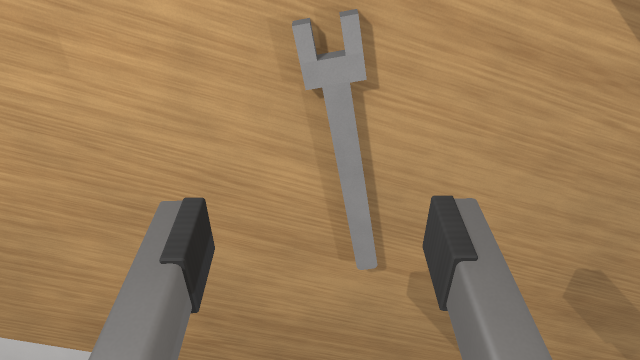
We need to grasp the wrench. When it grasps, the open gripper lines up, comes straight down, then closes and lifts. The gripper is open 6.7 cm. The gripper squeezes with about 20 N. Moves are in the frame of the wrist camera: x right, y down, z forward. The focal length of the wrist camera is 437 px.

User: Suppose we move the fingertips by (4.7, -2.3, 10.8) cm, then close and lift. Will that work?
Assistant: No

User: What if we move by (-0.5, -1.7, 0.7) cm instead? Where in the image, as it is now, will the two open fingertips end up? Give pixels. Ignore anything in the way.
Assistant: (199, 168) and (404, 167)

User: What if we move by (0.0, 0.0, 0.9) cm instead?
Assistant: (217, 221) and (419, 219)

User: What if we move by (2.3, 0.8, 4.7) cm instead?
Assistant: (294, 232) and (454, 231)

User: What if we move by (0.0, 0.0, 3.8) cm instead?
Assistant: (234, 214) and (403, 212)

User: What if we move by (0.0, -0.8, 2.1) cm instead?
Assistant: (225, 195) and (411, 193)

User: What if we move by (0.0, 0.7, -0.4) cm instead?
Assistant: (207, 248) and (429, 246)

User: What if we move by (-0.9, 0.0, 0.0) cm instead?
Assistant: (182, 224) and (398, 222)

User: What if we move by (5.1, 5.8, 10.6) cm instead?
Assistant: (350, 309) and (471, 308)
